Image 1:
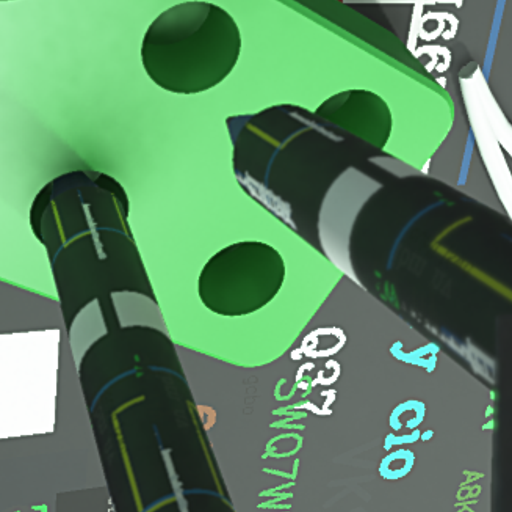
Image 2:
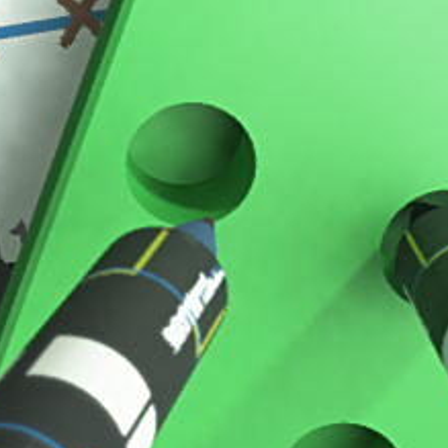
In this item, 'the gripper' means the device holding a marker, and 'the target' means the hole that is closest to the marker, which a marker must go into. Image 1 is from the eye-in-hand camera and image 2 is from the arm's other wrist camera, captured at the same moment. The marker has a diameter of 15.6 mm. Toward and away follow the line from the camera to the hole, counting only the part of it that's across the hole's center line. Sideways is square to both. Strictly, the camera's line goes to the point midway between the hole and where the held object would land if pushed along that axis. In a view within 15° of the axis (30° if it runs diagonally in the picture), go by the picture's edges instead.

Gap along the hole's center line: 27.1 mm
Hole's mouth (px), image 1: [191, 48]

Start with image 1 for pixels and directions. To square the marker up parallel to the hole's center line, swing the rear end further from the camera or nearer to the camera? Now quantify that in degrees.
13° further

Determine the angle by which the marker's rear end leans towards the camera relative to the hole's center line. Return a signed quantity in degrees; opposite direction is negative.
13
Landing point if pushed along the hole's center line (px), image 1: [191, 52]
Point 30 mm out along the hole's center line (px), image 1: [235, 124]
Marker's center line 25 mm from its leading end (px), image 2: [160, 290]
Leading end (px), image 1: [229, 120]
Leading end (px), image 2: [208, 222]
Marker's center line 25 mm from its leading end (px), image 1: [282, 155]

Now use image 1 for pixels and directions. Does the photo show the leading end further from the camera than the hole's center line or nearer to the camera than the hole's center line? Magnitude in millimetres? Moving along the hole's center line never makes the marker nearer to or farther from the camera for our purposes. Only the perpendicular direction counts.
0.6 mm further

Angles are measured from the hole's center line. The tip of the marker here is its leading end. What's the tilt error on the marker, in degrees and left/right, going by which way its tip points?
10° left
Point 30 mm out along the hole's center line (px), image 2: [203, 230]
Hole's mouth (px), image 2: [190, 165]
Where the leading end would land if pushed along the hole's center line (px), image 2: [195, 164]
